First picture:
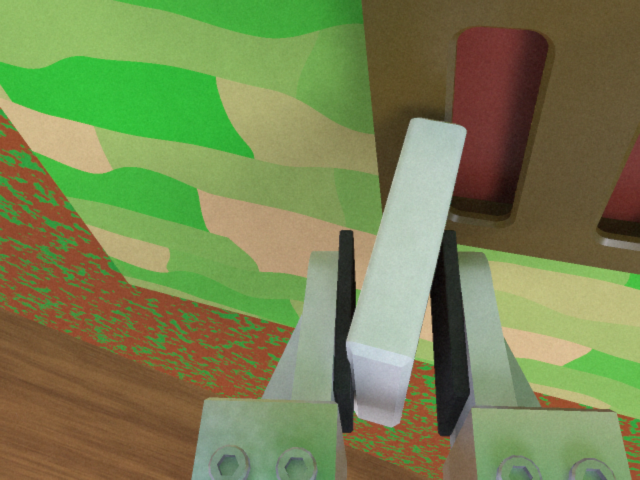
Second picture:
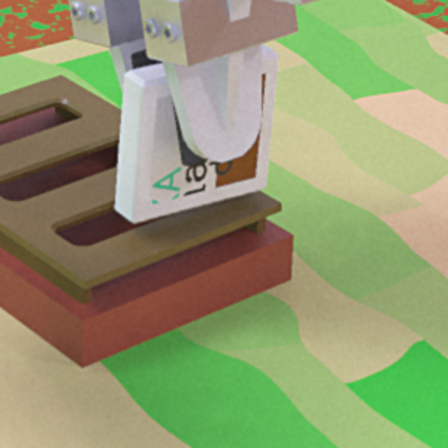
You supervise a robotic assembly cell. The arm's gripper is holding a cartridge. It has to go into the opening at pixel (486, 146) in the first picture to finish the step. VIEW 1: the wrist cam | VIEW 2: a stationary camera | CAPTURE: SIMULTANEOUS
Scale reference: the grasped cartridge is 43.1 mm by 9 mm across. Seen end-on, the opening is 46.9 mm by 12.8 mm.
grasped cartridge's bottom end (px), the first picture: [428, 191]
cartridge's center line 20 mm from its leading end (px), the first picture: [404, 284]
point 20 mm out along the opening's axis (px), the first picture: [468, 243]
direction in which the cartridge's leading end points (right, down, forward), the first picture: [0.29, -0.85, 0.43]
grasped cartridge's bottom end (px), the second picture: [191, 201]
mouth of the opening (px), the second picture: [136, 209]
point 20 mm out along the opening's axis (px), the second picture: [137, 141]
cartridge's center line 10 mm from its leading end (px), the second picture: [194, 166]
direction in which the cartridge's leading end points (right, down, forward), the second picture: [-0.04, 0.92, 0.38]
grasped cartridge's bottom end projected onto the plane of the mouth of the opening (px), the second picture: [190, 212]
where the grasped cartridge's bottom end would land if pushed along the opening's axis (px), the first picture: [431, 177]
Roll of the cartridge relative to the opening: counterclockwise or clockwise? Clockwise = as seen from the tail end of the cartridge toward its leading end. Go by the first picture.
clockwise
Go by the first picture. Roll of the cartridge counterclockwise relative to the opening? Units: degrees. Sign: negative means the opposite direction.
-5.0
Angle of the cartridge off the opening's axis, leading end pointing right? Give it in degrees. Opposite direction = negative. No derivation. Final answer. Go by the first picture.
0.5
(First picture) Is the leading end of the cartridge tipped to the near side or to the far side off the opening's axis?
near side
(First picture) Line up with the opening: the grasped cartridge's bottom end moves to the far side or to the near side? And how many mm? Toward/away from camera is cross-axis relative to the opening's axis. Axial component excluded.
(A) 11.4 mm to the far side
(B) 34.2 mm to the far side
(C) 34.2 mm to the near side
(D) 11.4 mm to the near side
D
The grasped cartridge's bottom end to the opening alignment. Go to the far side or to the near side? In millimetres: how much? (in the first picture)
11.4 mm to the near side
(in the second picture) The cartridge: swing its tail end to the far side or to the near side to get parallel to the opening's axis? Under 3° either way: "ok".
ok
